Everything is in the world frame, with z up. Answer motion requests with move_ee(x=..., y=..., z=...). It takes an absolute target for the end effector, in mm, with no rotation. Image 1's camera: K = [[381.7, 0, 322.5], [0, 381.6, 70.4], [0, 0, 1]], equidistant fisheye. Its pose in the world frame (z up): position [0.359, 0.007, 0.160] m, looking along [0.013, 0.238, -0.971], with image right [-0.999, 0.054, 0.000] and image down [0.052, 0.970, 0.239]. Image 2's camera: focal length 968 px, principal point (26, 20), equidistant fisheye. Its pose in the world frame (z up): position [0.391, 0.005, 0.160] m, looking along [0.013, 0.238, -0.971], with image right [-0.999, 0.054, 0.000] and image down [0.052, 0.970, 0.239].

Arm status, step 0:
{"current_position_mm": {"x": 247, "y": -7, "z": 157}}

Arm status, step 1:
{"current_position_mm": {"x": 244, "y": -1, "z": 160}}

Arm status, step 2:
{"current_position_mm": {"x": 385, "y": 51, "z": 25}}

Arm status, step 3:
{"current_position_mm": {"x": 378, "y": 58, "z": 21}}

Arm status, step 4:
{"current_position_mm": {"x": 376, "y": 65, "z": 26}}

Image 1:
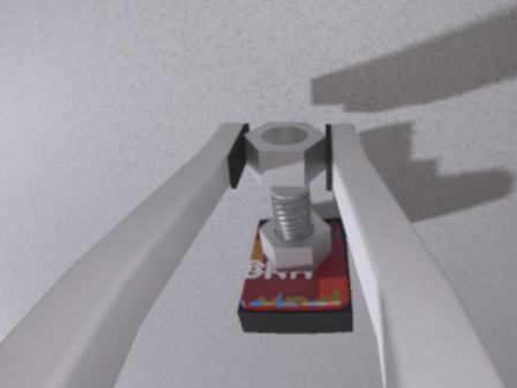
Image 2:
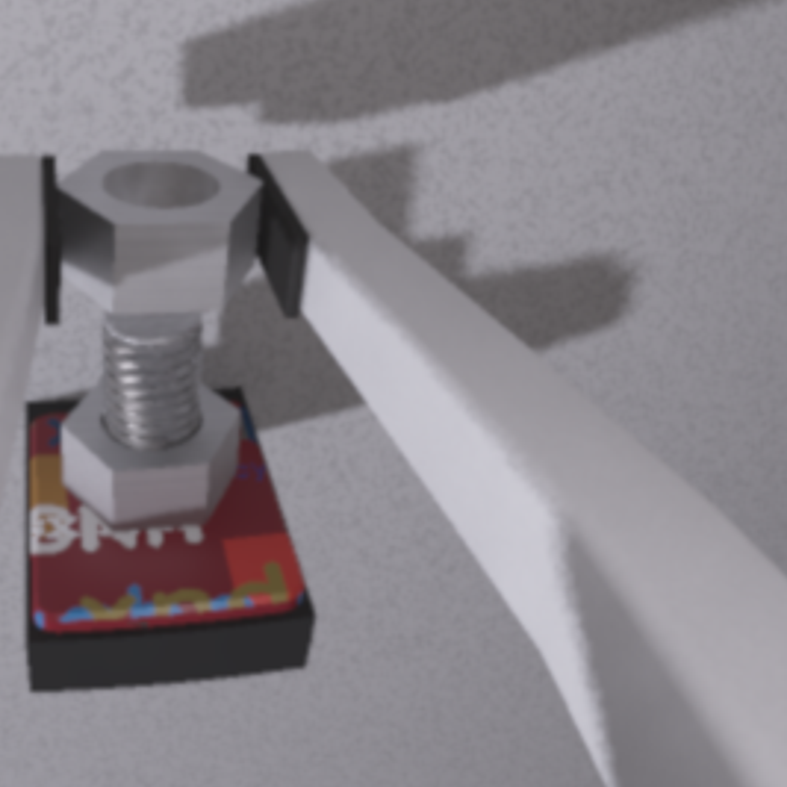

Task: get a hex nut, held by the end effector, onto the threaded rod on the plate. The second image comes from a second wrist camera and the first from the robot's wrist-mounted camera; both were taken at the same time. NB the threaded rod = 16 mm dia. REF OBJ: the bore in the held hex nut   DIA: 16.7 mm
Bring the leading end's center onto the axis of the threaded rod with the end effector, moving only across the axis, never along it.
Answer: move_ee(x=376, y=65, z=21)
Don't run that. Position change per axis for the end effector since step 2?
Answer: {"x": -9, "y": 14, "z": 1}
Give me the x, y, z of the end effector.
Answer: {"x": 376, "y": 65, "z": 26}
